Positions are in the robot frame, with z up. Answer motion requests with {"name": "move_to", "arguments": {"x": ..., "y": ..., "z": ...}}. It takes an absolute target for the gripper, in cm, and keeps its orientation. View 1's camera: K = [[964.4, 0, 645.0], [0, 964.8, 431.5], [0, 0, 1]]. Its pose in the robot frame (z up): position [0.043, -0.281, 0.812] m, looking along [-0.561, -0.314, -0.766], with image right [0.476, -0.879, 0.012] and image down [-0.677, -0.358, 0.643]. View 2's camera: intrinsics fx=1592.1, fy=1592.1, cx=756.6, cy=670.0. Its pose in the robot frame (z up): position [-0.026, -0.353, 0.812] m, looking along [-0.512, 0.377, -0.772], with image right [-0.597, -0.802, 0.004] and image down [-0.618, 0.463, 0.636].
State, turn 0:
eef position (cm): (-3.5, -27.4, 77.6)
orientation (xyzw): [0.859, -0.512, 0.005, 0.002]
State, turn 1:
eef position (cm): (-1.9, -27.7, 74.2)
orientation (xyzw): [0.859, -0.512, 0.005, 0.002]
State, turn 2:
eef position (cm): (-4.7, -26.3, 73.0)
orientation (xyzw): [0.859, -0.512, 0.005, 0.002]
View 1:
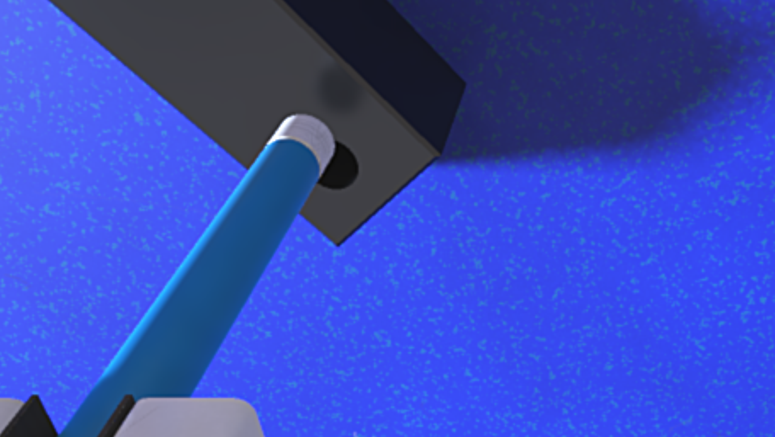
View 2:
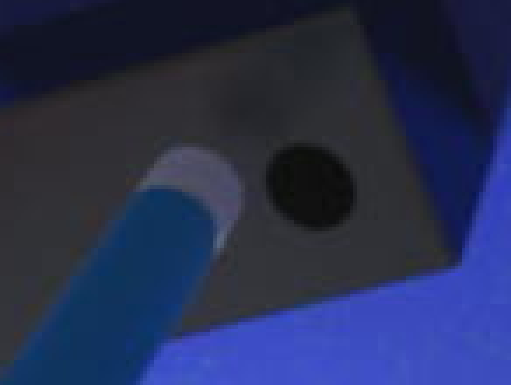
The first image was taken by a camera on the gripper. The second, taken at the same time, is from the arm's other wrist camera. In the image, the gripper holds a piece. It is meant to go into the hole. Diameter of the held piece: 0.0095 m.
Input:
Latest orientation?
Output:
[0.859, -0.512, 0.005, 0.002]
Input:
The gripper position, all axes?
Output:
(-4.7, -26.3, 73.0)
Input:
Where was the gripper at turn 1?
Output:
(-1.9, -27.7, 74.2)
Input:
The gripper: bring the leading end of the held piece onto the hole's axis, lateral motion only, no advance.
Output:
{"name": "move_to", "arguments": {"x": -5.6, "y": -26.7, "z": 73.0}}
